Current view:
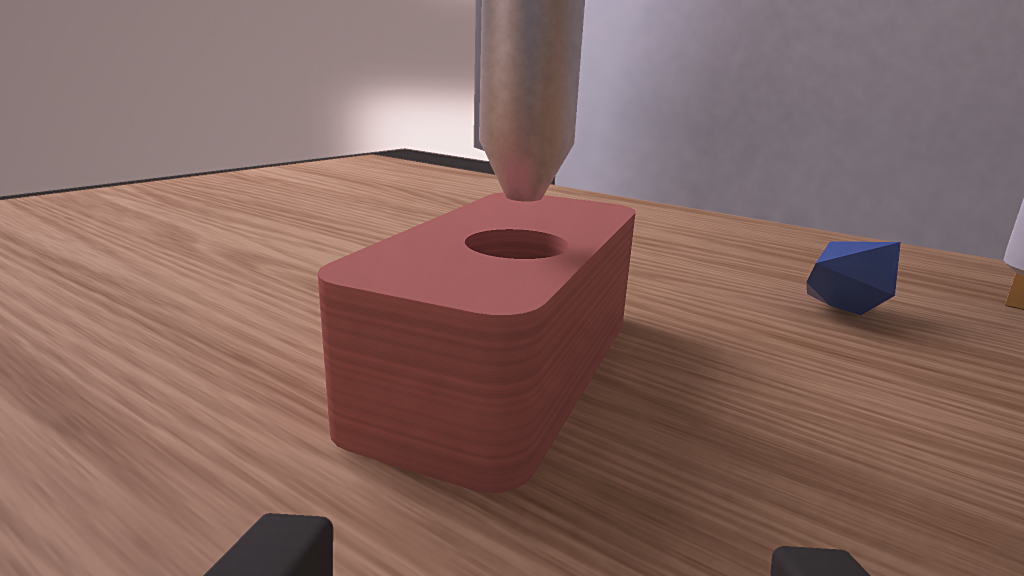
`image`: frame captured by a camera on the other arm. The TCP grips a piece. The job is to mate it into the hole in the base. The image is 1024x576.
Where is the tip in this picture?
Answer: (523, 197)
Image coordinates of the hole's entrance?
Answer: (517, 242)
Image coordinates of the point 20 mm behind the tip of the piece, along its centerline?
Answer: (528, 96)
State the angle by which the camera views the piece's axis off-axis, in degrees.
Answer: 78
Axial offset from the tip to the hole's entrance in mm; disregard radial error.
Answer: 10.2 mm
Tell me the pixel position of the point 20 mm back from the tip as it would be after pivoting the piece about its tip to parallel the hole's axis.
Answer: (528, 96)
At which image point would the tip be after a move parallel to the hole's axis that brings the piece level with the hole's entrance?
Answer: (521, 244)
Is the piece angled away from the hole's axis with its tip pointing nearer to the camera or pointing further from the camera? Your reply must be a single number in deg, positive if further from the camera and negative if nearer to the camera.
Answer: 0
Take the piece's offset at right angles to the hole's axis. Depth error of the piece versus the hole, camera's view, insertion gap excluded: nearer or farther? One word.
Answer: nearer
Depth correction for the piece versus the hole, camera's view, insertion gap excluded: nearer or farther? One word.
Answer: farther
